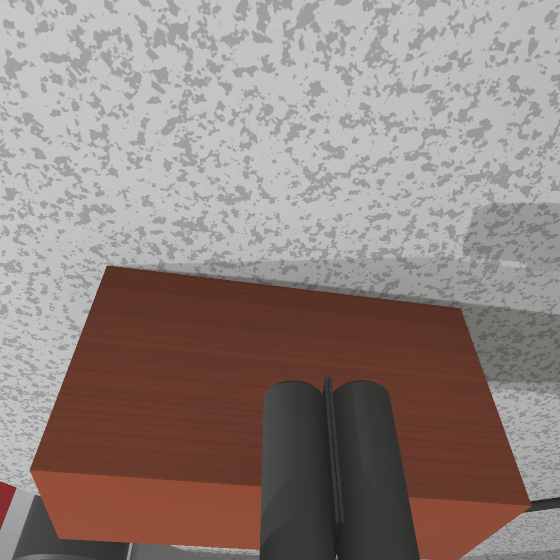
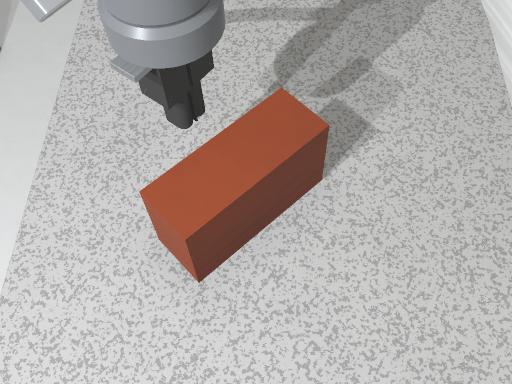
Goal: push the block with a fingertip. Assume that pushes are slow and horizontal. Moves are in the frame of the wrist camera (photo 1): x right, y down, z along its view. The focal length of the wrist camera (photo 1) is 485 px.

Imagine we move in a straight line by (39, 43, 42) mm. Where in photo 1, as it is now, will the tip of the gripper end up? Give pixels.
(432, 504)

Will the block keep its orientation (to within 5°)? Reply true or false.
false

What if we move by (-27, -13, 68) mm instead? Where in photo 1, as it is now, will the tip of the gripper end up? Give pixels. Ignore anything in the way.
(237, 325)

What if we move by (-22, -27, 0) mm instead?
(233, 294)

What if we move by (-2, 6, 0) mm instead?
(317, 432)

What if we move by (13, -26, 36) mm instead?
(356, 293)

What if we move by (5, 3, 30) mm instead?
(332, 391)

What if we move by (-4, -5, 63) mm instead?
(296, 348)

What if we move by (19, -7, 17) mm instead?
(388, 363)

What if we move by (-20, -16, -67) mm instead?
(189, 423)
